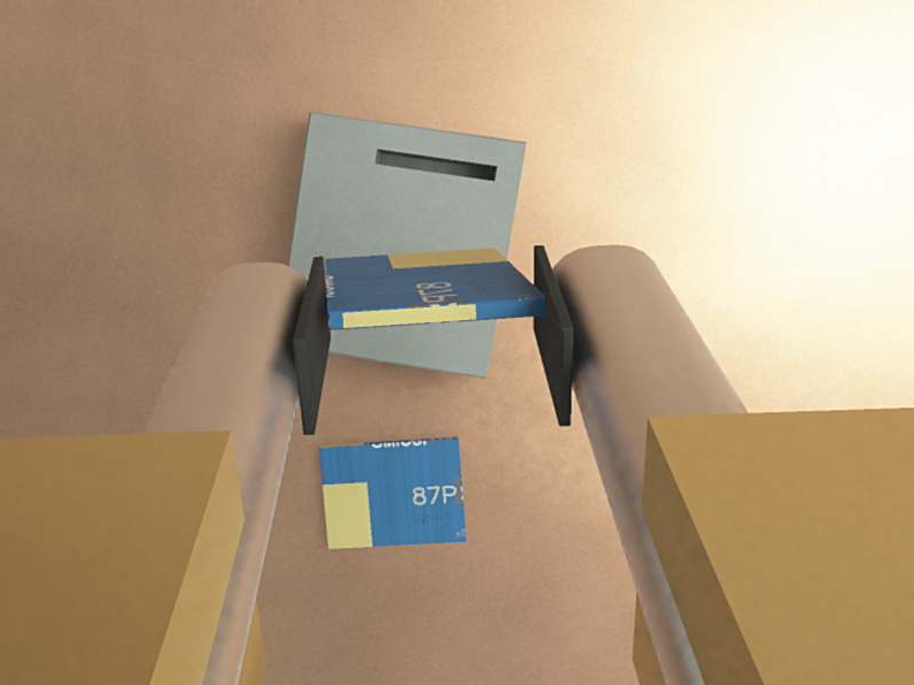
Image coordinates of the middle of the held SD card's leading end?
(410, 260)
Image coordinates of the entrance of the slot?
(435, 165)
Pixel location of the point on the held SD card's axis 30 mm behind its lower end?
(435, 309)
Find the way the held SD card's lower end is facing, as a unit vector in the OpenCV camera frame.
[-0.02, -0.25, 0.97]
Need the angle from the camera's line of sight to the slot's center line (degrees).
4°
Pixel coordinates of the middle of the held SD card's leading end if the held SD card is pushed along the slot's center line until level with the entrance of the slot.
(421, 249)
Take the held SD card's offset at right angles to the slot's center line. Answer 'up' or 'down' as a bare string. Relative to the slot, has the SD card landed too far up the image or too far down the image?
down
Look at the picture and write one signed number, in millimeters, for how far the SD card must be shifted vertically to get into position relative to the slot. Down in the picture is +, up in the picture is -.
-17.5 mm
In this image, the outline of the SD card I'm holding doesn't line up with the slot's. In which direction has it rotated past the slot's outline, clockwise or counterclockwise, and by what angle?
Counterclockwise, 12°.
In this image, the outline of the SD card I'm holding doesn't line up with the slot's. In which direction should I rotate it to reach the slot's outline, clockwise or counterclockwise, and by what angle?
Clockwise, 12°.
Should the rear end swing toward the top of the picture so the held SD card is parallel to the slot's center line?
Yes
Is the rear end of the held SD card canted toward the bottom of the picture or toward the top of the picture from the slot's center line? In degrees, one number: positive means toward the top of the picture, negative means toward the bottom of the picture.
-9
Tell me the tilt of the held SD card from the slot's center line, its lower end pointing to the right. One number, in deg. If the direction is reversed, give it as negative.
-8
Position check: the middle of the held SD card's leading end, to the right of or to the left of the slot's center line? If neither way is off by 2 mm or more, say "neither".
Left
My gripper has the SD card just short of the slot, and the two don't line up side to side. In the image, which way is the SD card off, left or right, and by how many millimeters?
Left, 2.7 mm
